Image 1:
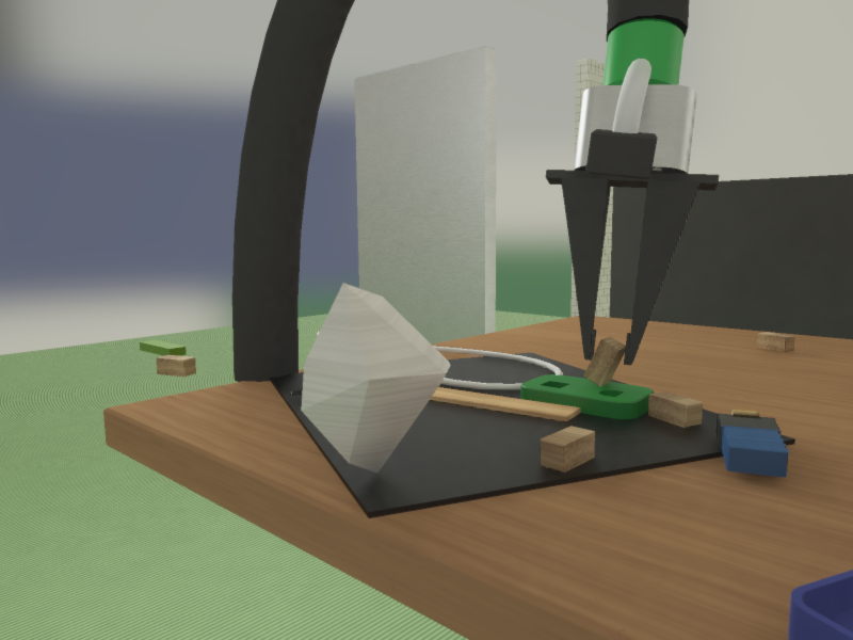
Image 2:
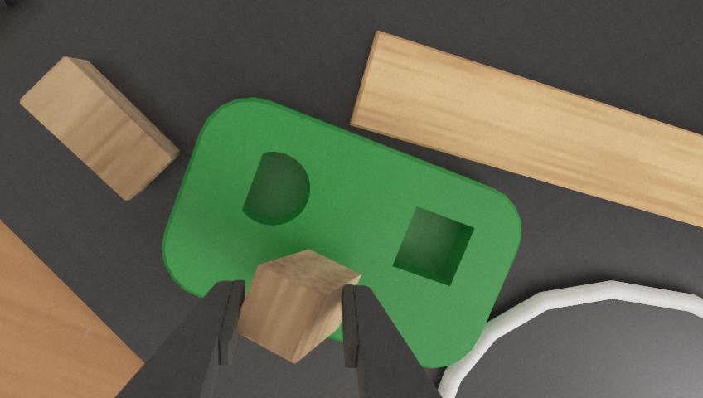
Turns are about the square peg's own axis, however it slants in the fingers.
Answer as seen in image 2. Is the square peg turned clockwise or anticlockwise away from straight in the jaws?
Clockwise
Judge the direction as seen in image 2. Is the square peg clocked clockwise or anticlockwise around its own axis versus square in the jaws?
Clockwise
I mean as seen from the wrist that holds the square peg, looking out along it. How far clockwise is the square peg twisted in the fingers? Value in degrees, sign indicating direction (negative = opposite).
21
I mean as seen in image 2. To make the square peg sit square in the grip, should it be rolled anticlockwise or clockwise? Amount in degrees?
21° anticlockwise
